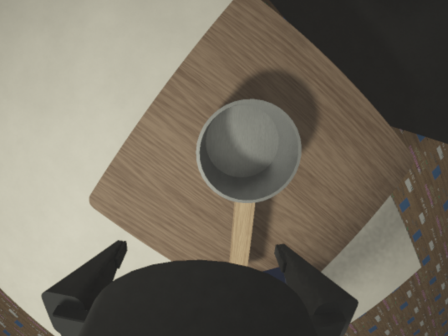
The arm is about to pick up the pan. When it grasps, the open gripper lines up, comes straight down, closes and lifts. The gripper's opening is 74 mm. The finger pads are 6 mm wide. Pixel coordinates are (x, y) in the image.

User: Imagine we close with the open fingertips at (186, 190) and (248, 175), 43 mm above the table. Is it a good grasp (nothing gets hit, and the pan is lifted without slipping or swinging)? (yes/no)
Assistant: no
